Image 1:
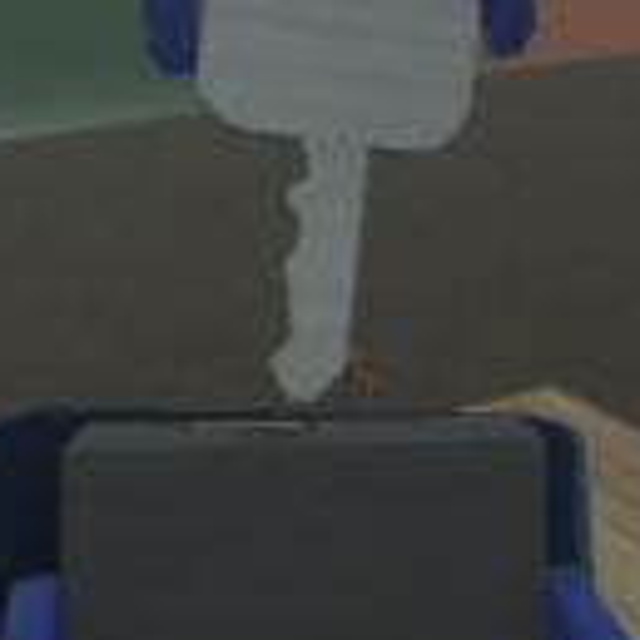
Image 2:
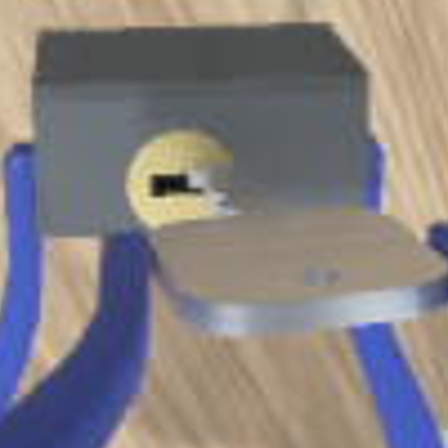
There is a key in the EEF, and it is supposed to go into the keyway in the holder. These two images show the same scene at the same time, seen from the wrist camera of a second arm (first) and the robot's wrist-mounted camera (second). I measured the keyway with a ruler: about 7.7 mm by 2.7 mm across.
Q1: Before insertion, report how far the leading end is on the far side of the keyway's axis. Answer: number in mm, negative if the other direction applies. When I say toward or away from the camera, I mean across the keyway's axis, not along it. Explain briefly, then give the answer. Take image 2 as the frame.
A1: Image 2: leading end at (207, 168), keyway at (182, 184)
Image 1: leading end at (299, 400), keyway at (269, 424)
Let g be the gap along the axis, d the offset away from image 2's camera, and s the offset to the right in image 2
s ≈ 3.2 mm
In image 2 it looks -1.1 mm out along the axis: 0.32 g + 0.95 d - 0.03 s = -1.1
In image 1 it looks 2.1 mm out along the axis: 1.0 g - 0.02 d + 0.01 s = 2.1
Solving: g = 2.0 mm, d = -1.7 mm
So: -1.7
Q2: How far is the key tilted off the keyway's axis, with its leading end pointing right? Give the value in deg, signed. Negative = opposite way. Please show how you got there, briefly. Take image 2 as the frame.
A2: Leading end at (207, 168)
30 mm back along its center line: (279, 249)
If it were straight, that would be at (234, 265)
The difference has a component of 47.0 px right
At about 10.59 px/mm, that's 47.0 / 10.59 = 4.4 mm
Its back end leans asin(4.4 / 30) = 8° that way, so its leading end points left
So: -8
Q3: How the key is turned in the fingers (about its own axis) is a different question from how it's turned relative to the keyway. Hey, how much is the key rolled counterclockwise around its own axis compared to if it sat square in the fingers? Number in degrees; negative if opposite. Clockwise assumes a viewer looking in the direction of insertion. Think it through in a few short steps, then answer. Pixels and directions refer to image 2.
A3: Across its leading end, its midline runs from (198, 169) to (216, 168)
Square in the fingers, that would run from (198, 169) to (216, 168)
So it's rolled about 0°
So: 0
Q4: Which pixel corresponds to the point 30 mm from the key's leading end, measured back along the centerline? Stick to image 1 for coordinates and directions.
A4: (336, 63)
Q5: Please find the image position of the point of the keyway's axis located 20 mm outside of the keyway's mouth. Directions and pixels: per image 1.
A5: (264, 189)
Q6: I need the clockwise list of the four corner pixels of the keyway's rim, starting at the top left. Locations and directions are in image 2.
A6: (149, 174), (215, 172), (215, 194), (149, 196)
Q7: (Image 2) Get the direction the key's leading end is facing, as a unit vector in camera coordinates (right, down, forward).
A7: [-0.16, -0.08, 0.98]
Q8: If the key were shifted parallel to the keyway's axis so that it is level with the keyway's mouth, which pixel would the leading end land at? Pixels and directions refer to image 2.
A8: (206, 163)
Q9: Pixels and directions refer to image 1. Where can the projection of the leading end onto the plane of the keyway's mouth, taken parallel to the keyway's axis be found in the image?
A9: (299, 423)
